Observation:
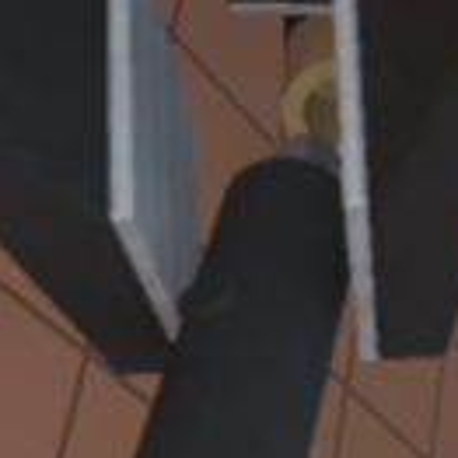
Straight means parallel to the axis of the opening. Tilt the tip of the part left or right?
Left
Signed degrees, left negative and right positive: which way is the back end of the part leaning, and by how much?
-9.9°
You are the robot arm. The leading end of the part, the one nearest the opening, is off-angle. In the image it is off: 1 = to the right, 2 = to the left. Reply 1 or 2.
1
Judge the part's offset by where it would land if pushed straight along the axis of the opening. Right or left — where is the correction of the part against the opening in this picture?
Right
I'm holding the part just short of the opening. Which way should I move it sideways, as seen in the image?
Right.
